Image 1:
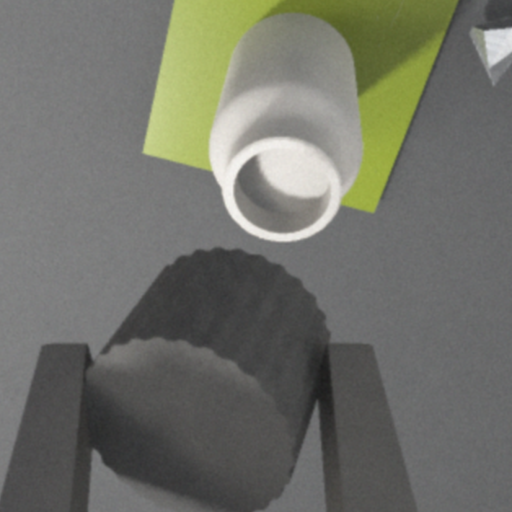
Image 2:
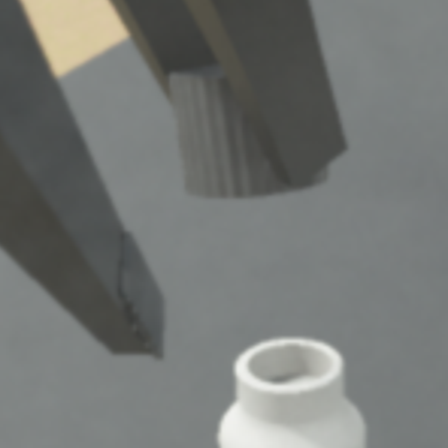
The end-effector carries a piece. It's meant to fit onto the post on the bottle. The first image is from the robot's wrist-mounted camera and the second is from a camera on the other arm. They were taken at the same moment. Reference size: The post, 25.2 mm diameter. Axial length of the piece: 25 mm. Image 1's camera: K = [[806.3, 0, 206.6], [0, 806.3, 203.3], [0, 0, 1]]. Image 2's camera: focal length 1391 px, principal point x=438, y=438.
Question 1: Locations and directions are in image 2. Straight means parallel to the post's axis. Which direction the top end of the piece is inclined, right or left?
It is inclined to the left.

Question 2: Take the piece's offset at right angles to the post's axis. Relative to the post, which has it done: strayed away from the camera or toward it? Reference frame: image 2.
away

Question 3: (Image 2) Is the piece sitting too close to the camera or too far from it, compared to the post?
Too far

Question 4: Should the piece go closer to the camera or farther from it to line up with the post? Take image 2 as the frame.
Closer

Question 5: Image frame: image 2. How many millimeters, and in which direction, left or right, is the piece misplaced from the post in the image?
5.1 mm, left

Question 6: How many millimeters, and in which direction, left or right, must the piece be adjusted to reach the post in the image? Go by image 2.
5.1 mm, right

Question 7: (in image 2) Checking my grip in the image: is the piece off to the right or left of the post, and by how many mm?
Left, 5.1 mm

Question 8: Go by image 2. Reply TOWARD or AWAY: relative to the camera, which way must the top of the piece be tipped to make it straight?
TOWARD
